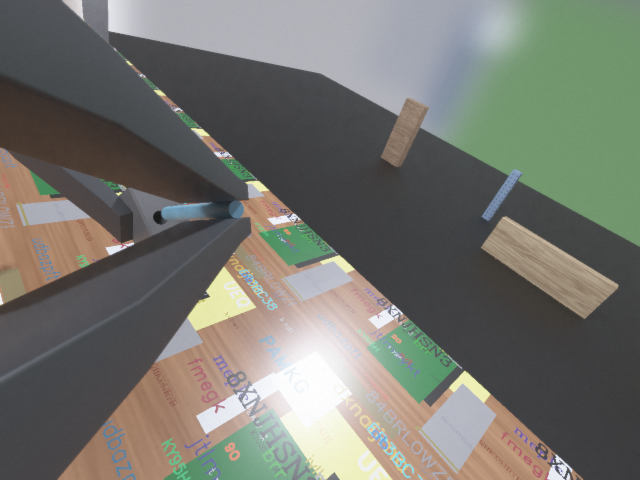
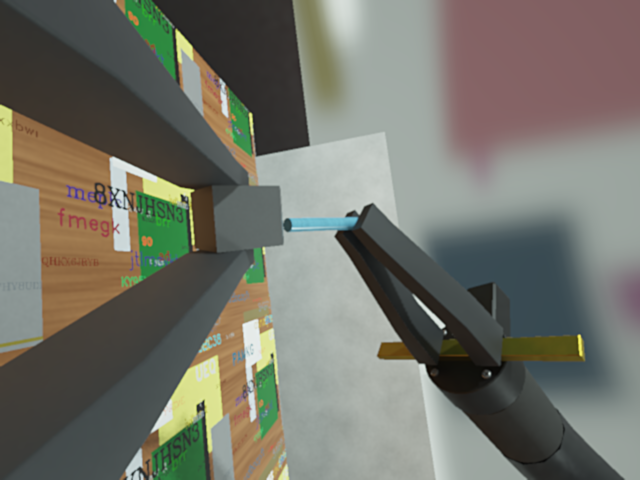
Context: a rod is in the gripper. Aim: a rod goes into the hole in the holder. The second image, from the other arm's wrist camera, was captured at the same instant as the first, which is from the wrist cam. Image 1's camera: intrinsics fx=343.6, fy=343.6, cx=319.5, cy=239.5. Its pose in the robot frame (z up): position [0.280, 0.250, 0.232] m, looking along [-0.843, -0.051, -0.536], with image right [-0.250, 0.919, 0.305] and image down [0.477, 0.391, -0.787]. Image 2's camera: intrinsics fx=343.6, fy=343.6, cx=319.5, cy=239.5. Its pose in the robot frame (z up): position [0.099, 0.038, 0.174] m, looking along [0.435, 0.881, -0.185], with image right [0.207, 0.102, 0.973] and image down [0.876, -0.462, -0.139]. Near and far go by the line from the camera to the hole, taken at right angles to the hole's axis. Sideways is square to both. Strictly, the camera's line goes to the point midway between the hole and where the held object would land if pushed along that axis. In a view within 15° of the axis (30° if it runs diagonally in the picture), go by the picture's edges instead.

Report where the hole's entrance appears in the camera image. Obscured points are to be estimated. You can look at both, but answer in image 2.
x=263, y=224

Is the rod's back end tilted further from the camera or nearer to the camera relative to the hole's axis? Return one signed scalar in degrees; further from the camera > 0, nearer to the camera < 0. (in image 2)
+9

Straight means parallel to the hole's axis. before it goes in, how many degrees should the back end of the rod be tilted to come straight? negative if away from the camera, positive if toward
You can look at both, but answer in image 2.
+9°

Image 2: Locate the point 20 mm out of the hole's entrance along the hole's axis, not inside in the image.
x=303, y=221

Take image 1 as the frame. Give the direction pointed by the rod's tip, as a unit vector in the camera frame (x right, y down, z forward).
[-0.73, -0.03, 0.69]

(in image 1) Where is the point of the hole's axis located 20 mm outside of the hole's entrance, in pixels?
x=177, y=209

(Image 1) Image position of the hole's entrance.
x=160, y=217

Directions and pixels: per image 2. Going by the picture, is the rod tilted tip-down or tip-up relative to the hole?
tip-up

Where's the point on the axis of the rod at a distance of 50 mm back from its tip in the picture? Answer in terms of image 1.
x=225, y=210

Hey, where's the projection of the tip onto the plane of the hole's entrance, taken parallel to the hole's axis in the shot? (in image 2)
x=263, y=226

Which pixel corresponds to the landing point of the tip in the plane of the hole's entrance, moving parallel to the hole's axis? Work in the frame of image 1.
x=158, y=217

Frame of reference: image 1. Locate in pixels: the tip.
x=168, y=213

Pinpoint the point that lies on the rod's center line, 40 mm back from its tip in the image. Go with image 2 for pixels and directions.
x=347, y=223

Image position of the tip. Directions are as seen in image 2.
x=287, y=225
